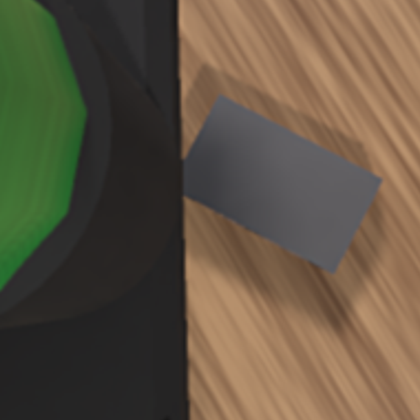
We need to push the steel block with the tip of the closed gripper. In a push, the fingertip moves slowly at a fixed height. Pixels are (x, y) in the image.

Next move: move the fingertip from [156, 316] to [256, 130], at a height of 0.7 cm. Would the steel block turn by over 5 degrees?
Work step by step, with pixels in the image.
In the image, it goes mostly up.
The center of mass is at [277, 186].
The push's line passes left of the center of mass.
Pushing up, left of the center of mass, turns it clockwise.
Answer: Yes
